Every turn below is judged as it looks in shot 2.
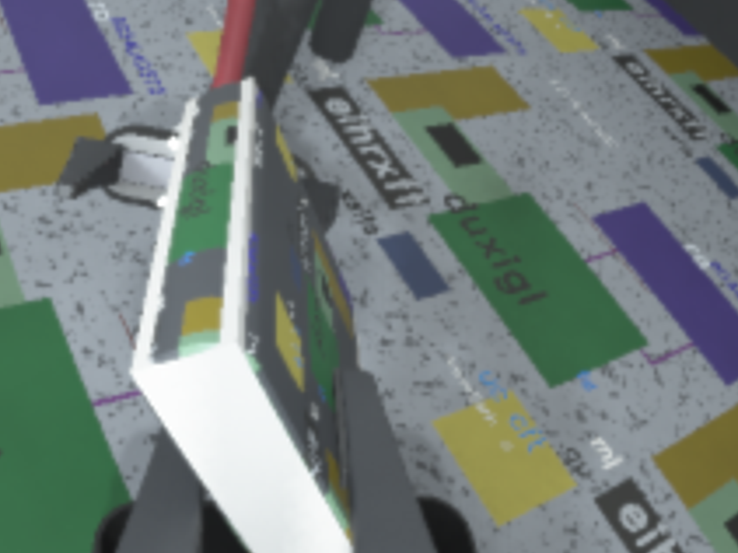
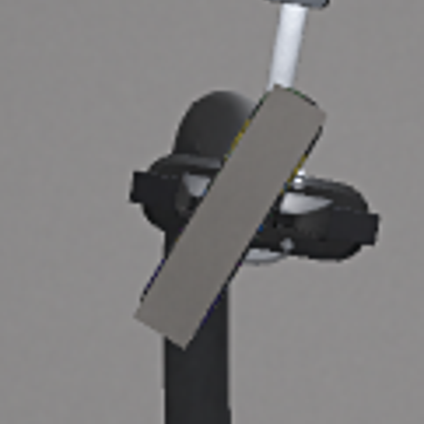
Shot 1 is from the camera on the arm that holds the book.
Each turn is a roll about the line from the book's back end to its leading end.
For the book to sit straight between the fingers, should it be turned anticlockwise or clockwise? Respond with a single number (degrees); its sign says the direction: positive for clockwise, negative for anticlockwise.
-21
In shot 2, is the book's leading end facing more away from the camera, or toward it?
Toward
